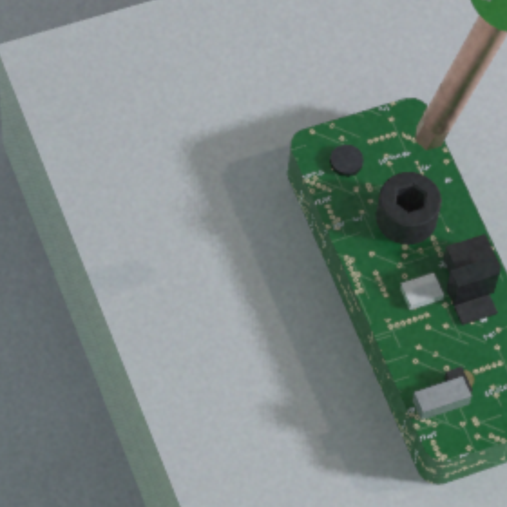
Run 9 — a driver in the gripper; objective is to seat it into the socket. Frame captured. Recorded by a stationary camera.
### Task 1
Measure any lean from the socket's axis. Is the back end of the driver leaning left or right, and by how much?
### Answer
Right, 7°
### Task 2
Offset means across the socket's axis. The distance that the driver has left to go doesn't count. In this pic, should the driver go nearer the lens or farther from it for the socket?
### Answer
Farther
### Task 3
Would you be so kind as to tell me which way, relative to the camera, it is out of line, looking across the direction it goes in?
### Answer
Toward the camera
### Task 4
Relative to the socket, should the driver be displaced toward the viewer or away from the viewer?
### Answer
Away from the viewer
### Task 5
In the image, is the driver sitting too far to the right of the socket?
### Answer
Yes
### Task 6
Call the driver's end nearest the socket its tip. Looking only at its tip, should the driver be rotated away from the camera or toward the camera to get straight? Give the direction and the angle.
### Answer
Toward the camera, 10°
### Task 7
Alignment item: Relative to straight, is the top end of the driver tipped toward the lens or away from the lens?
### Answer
The top end is tipped 10° toward the lens.
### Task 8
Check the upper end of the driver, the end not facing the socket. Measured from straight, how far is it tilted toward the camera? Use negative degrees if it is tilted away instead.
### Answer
10°
